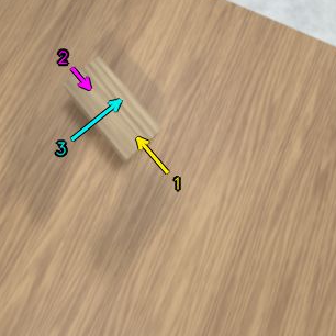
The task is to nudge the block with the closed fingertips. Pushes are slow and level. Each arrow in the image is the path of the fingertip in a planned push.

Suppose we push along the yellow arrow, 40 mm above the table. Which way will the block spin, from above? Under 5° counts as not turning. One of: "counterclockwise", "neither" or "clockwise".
neither
